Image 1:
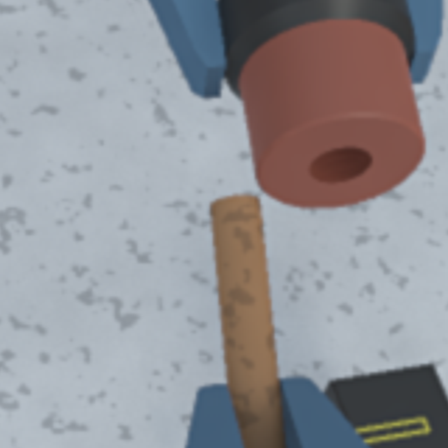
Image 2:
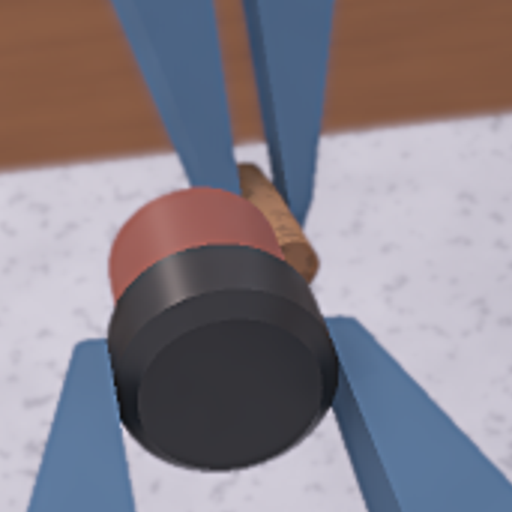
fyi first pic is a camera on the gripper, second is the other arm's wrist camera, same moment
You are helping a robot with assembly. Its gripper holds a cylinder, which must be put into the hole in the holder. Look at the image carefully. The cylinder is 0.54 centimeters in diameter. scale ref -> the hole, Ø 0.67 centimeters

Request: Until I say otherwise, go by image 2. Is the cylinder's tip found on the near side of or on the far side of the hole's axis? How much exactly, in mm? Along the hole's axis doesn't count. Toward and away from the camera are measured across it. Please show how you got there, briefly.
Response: Image 2: tip at (294,265), hole at (192,260)
Image 1: tip at (235,203), hole at (340,165)
Let g be the gap along the axis, d the offset away from image 2's camera, and s the offset to the right in image 2
s ≈ 9.9 mm
In image 2 it looks -3.3 mm out along the axis: 0.54 g - 0.84 d + 0.05 s = -3.3
In image 1 it looks 1.5 mm out along the axis: 0.85 g + 0.46 d - 0.26 s = 1.5
Solving: g = 1.7 mm, d = 5.6 mm
Final answer: 5.6 mm to the far side
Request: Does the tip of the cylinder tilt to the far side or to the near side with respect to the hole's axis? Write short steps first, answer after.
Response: Tip at (294,265)
30 mm back along its center line: (251,192)
If it were straight, that would be at (246,137)
The difference has a component of 49.9 px to the far side
At about 7.07 px/mm, that's 49.9 / 7.07 = 7.1 mm
Its rear end leans asin(7.1 / 30) = 14° that way, so its tip points to the near side
Final answer: Near side
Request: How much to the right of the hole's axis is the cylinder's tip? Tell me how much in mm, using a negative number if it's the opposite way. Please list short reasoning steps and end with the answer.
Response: Tip at (294,265), hole at (192,260)
Gap along the axis ≈ 1.8 mm
Pushed straight in, it lands at (298,274)
Its miss has a component of 96.2 px right
Scale that way ≈ 9.67 px/mm
Offset = 96.2 / 9.67 = 9.9 mm
Final answer: +9.9
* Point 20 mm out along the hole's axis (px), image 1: (374,333)
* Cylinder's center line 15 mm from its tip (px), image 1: (248,340)
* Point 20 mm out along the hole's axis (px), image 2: (167,170)
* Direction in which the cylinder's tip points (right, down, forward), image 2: [0.00, 0.30, -0.95]
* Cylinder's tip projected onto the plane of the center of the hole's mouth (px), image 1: (232,188)
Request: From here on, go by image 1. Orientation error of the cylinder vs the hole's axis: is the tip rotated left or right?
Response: Right
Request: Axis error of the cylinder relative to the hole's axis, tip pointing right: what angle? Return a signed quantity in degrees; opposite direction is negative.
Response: +4
